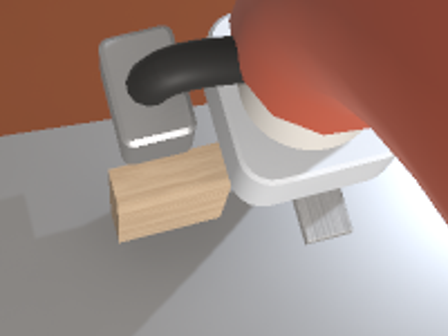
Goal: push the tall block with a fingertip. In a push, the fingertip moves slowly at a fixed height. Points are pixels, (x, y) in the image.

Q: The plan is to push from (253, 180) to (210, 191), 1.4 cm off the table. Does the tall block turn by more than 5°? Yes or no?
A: No
